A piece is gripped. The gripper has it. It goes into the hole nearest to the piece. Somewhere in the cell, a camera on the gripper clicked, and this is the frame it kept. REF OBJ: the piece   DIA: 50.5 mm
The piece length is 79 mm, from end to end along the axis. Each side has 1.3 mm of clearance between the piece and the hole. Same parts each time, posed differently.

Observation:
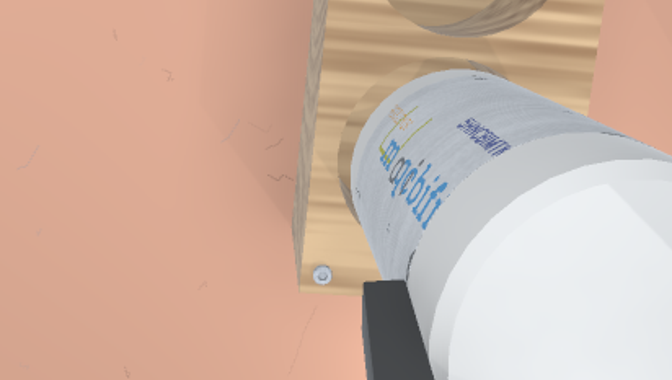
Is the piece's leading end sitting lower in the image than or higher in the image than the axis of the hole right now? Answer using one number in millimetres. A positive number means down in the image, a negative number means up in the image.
0
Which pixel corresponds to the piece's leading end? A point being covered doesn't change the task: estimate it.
(453, 172)
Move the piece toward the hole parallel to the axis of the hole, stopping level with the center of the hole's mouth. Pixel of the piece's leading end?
(442, 160)

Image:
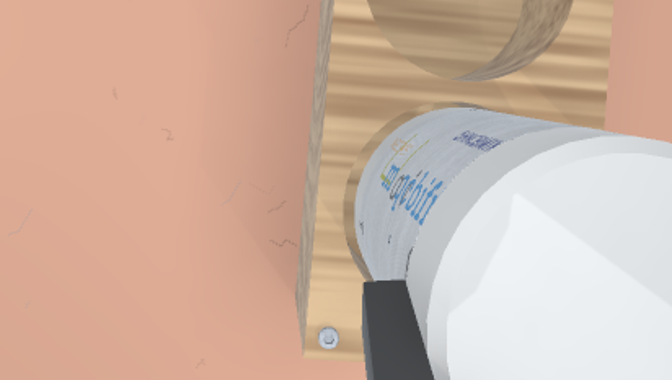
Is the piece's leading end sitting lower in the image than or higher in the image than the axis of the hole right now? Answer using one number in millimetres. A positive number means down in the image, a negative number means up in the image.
0
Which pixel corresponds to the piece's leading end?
(457, 211)
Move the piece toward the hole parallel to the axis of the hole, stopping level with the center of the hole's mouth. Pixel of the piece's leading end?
(456, 210)

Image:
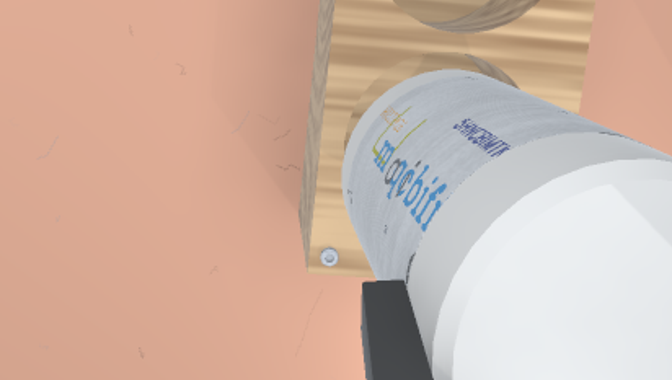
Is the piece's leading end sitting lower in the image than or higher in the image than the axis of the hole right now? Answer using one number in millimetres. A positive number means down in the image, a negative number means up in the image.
0
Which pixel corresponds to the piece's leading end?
(444, 172)
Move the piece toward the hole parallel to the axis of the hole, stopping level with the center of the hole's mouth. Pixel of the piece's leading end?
(424, 149)

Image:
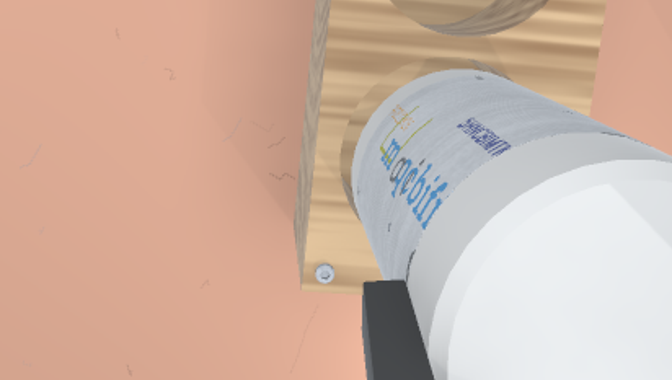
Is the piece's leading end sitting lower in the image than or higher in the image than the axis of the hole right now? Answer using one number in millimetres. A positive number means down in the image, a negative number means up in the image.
0
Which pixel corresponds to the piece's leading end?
(455, 171)
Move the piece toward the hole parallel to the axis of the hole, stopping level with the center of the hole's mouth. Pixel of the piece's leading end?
(443, 159)

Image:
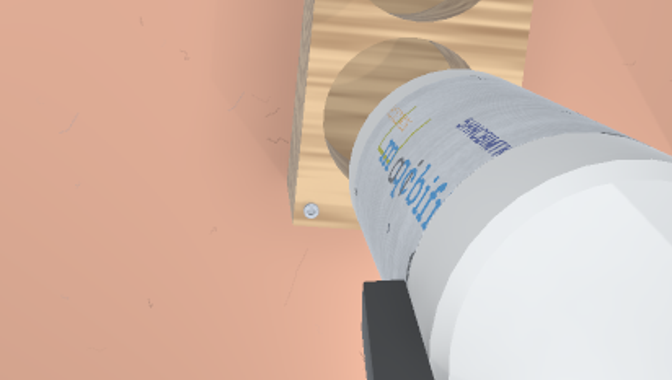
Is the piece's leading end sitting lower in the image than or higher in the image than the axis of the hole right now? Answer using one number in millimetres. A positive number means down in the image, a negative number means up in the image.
0
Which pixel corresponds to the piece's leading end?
(452, 172)
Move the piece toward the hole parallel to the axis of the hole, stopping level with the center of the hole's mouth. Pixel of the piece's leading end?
(403, 120)

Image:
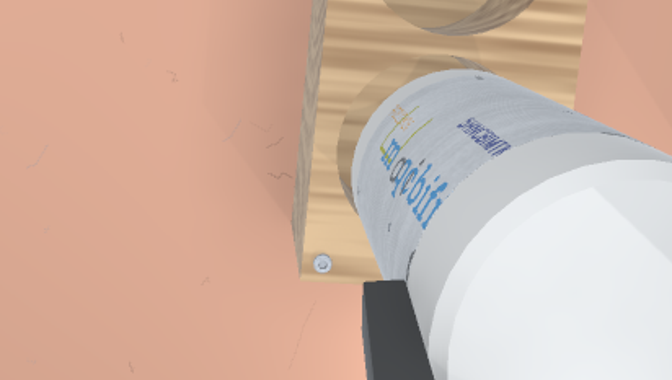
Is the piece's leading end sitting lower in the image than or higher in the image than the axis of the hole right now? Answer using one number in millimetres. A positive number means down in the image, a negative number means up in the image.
0
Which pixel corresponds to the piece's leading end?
(455, 171)
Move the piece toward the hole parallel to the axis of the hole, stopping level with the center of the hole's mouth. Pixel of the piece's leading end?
(434, 152)

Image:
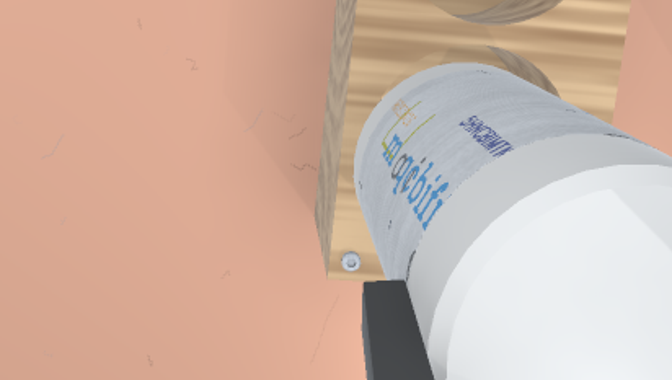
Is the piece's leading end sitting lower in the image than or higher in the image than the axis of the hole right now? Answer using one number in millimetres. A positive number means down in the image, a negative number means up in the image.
1
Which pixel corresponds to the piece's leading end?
(457, 164)
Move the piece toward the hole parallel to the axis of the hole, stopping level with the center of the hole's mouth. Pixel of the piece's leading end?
(445, 152)
